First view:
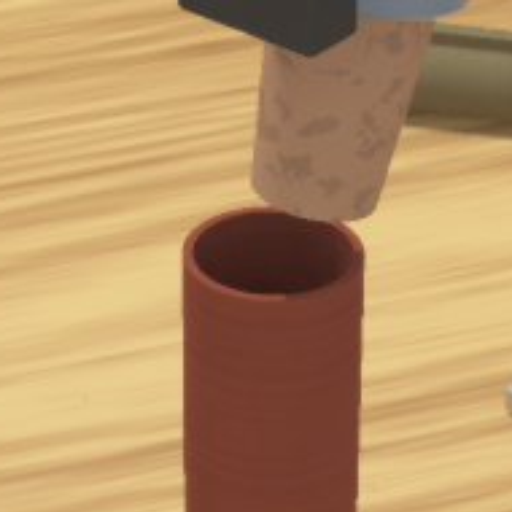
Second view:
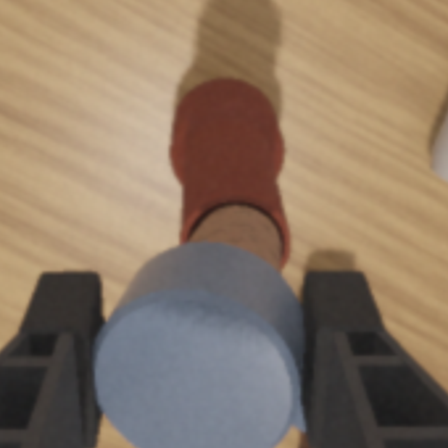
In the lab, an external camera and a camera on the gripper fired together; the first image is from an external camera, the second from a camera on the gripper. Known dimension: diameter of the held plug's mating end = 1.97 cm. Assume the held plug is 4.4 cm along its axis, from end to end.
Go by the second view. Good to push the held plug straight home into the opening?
Not yet. Swing the held plug's tail end 10 deg right and 5 deg to the far side, pivoting on its leading end. Move the held plug 0.6 mm left and 6.2 mm to the far side. Then guide it straight in.
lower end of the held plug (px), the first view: (313, 192)
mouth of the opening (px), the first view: (273, 252)
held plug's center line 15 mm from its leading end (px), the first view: (337, 79)
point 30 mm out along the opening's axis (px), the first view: (275, 36)
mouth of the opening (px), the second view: (235, 246)
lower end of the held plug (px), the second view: (238, 245)
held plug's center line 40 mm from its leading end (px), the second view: (197, 369)
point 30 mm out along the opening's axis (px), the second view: (243, 335)
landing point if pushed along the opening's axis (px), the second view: (235, 219)
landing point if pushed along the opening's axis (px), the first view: (312, 269)
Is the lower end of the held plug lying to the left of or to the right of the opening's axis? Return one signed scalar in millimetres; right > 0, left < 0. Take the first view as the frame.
4.9
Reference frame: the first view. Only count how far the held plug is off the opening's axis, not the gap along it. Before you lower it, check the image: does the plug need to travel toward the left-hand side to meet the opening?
Yes
